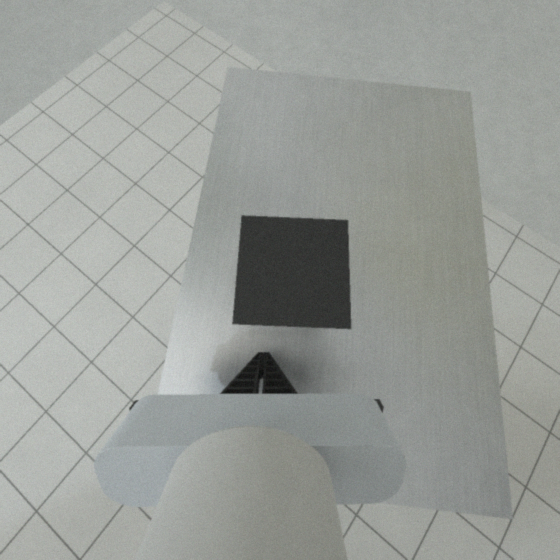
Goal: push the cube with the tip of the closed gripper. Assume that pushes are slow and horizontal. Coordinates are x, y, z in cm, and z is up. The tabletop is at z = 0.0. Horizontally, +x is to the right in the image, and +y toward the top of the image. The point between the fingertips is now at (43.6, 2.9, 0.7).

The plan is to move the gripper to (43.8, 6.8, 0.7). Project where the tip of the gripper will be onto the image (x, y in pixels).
(266, 306)

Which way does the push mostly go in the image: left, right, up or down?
up

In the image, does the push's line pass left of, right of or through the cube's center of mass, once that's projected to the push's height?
Left of it

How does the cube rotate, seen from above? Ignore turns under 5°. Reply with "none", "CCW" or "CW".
CW

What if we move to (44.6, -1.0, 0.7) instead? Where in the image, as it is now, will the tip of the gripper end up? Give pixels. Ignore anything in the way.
(276, 412)

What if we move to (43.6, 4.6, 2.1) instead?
(262, 334)

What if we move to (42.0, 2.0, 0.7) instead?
(241, 369)

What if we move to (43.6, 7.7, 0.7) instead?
(264, 294)
